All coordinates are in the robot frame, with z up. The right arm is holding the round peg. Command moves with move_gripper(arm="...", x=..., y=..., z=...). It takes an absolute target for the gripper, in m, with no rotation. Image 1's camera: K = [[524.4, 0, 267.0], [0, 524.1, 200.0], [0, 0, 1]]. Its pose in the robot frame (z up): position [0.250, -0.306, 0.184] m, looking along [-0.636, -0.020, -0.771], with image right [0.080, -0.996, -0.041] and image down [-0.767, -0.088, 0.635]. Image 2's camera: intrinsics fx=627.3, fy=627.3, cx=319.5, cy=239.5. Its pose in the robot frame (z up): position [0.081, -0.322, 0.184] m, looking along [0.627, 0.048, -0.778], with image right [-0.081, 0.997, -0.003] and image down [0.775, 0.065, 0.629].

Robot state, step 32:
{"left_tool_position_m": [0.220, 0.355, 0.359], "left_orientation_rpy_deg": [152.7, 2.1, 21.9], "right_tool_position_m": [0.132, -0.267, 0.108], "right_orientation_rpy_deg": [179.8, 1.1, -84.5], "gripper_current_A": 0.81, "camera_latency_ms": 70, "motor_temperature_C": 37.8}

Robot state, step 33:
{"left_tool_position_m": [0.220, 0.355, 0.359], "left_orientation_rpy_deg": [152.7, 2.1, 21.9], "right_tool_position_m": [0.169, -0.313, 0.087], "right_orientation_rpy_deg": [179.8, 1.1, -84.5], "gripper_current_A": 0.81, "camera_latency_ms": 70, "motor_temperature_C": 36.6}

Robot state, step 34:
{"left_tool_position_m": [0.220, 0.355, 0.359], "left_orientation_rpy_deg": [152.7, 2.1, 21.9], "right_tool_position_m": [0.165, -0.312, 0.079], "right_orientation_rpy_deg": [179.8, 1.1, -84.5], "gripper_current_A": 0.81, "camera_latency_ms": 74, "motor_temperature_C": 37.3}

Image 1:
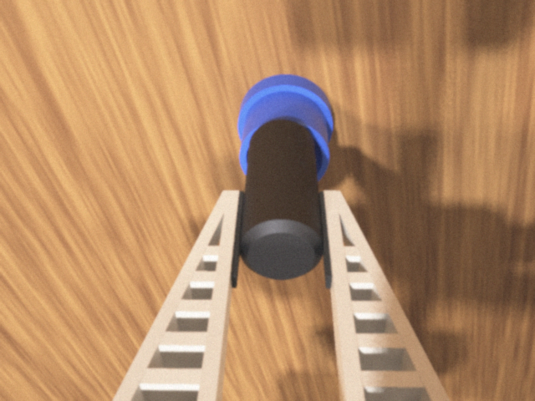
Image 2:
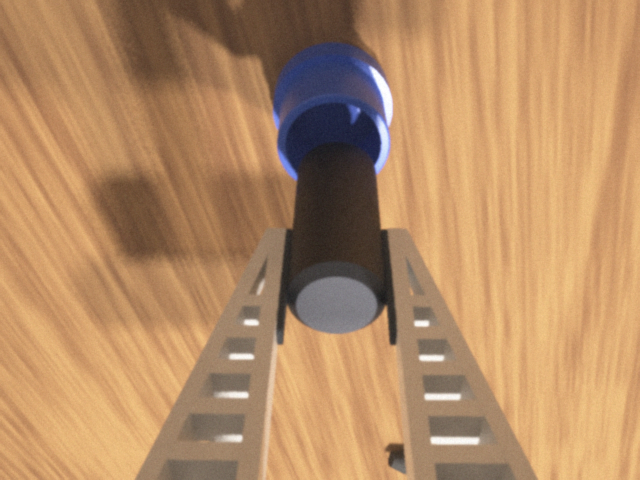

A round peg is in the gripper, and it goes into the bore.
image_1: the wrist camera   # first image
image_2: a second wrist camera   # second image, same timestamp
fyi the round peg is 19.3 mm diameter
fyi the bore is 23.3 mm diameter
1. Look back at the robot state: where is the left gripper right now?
[0.220, 0.355, 0.359]
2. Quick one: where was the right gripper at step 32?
[0.132, -0.267, 0.108]
